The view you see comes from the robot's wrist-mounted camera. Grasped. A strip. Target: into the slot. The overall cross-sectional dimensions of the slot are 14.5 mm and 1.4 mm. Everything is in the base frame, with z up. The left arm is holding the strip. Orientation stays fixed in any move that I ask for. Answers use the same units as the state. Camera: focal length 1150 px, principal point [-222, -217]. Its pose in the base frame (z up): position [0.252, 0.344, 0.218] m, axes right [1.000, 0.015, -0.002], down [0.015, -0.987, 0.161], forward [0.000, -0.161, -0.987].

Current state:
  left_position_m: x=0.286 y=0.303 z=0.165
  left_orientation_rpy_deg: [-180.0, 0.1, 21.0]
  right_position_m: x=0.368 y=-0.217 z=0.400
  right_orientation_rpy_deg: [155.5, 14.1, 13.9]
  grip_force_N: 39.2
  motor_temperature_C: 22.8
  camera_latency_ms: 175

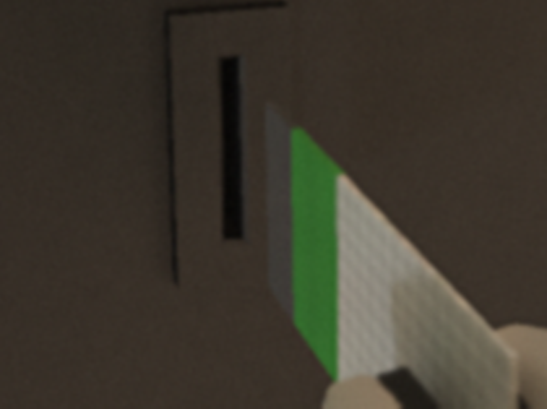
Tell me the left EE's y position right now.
0.303

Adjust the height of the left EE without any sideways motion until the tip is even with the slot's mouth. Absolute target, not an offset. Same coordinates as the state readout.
x=0.286 y=0.303 z=0.158

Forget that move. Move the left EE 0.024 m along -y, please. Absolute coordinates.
x=0.286 y=0.279 z=0.165
